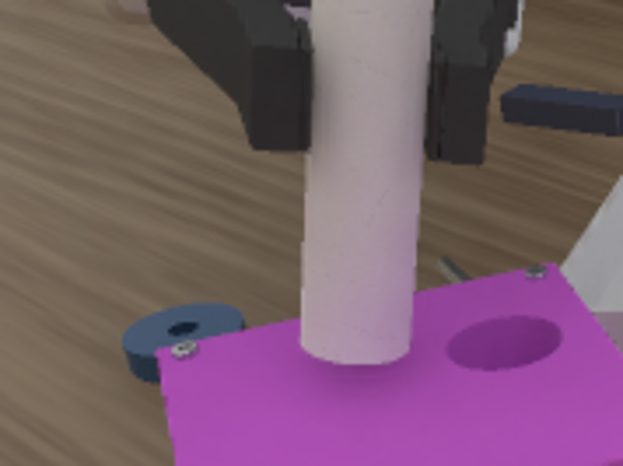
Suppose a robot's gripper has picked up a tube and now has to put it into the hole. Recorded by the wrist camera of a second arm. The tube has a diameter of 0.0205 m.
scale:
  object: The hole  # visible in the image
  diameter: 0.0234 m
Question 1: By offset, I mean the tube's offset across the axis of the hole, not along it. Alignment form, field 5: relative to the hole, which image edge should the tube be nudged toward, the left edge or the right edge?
Right edge
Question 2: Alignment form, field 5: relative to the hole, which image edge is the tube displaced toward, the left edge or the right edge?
Left edge
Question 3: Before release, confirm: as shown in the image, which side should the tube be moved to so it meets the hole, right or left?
Right
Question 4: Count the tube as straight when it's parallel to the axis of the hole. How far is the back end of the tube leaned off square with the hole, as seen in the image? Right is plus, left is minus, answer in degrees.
14°
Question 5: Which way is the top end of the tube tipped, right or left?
It's tipped right.
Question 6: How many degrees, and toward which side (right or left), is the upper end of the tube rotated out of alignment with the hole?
14° to the right
